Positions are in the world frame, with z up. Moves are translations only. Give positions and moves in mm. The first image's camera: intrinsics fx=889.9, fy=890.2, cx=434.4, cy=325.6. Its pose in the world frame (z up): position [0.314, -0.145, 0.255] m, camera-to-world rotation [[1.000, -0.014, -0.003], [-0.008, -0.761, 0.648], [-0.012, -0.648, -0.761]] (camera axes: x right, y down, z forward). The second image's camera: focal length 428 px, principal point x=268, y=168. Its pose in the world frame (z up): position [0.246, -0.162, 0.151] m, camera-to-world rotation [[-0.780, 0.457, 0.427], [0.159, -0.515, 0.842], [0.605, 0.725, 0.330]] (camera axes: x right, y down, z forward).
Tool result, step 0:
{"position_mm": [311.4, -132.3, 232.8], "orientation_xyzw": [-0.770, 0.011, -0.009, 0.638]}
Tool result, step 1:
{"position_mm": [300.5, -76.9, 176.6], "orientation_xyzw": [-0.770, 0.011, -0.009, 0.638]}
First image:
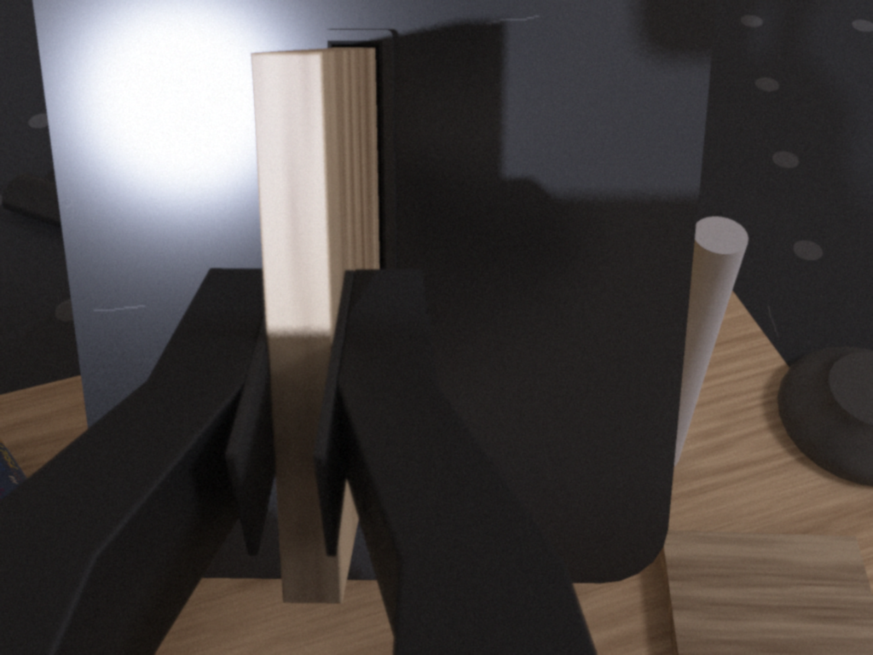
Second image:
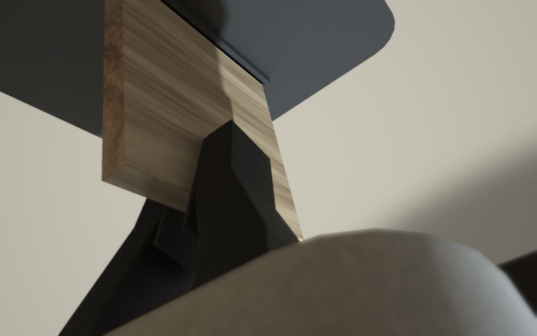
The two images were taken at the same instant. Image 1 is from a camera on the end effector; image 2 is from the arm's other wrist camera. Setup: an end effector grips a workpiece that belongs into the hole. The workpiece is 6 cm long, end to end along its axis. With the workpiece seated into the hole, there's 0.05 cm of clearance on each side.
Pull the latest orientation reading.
[-0.770, 0.011, -0.009, 0.638]
